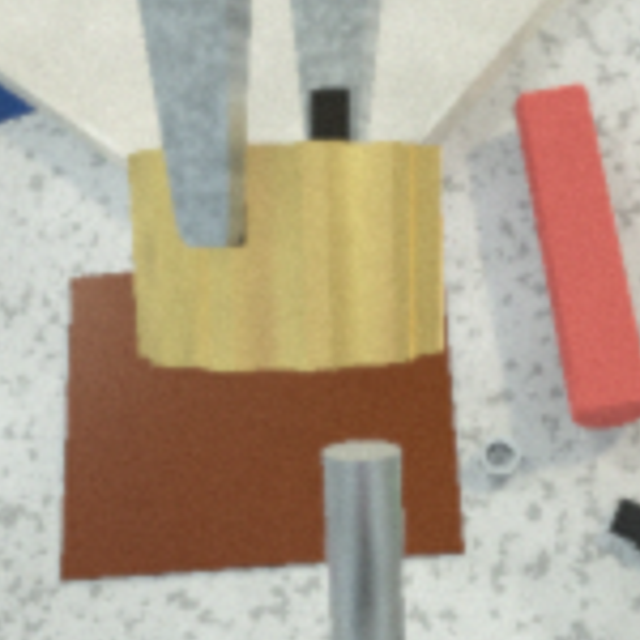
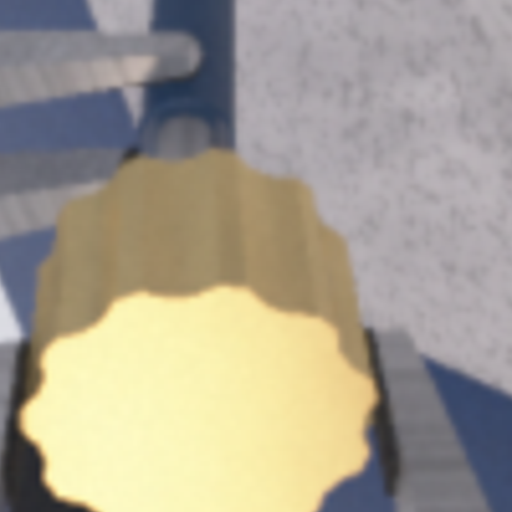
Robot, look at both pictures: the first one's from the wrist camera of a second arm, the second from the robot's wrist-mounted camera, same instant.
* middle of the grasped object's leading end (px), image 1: [291, 350]
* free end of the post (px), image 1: [361, 450]
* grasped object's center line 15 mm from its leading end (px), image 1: [287, 209]
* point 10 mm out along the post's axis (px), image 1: [358, 358]
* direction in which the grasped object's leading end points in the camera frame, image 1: [0.02, 0.98, 0.21]
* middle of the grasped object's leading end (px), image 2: [194, 276]
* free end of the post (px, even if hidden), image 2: [179, 274]
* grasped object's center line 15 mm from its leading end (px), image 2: [198, 377]
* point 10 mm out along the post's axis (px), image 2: [176, 334]
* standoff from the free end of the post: 10.3 mm
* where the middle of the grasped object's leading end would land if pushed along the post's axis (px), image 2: [197, 217]
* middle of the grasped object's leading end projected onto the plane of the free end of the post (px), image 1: [295, 442]

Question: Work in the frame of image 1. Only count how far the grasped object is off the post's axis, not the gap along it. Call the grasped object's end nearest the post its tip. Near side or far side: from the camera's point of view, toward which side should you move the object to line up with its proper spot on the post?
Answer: Near side

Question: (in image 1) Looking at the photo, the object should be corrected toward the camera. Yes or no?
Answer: Yes

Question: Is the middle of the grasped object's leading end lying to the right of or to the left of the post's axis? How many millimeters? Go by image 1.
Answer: 7.1 mm left

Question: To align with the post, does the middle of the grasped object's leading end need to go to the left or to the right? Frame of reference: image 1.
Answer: right

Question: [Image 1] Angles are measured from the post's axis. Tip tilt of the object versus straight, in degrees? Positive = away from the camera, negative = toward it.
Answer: -2.5°

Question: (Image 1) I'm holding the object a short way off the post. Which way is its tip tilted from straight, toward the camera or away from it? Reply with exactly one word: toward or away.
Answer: toward

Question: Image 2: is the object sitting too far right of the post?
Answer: yes
